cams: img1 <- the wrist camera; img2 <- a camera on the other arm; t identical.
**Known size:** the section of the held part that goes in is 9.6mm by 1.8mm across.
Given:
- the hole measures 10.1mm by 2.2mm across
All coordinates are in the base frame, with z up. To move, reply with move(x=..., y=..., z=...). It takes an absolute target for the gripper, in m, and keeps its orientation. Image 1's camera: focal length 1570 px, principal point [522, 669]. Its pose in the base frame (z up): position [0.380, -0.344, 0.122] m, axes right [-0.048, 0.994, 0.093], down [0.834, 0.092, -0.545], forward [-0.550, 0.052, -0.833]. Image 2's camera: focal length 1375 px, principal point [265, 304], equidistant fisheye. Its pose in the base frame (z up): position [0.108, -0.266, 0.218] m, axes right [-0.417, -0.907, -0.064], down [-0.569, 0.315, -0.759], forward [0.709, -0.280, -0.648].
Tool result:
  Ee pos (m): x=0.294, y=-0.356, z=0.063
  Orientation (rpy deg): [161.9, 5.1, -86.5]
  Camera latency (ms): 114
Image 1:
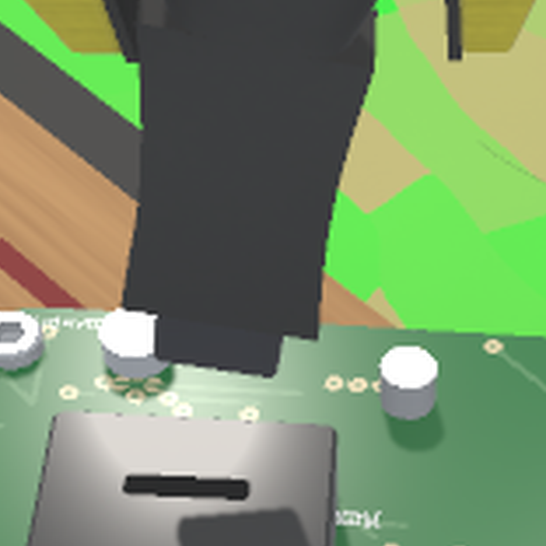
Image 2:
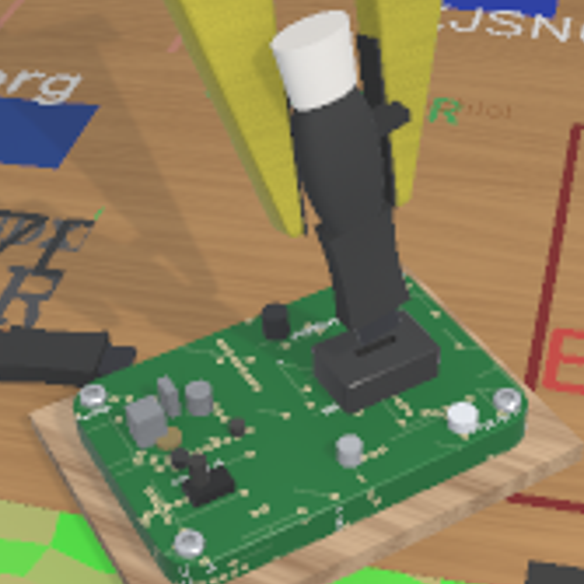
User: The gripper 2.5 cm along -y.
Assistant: move(x=0.294, y=-0.381, z=0.063)
